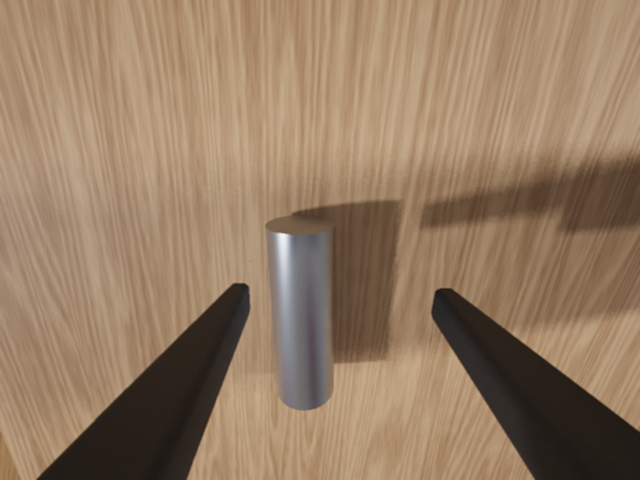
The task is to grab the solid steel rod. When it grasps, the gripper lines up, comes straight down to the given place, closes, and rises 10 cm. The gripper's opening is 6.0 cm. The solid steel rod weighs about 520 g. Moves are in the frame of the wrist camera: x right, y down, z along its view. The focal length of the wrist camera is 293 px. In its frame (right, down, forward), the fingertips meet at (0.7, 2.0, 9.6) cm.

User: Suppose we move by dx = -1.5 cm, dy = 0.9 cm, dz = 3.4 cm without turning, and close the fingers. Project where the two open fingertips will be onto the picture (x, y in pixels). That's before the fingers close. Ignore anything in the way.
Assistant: (234, 302) and (370, 305)

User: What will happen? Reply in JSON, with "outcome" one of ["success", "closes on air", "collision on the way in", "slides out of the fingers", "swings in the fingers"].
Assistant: {"outcome": "slides out of the fingers"}
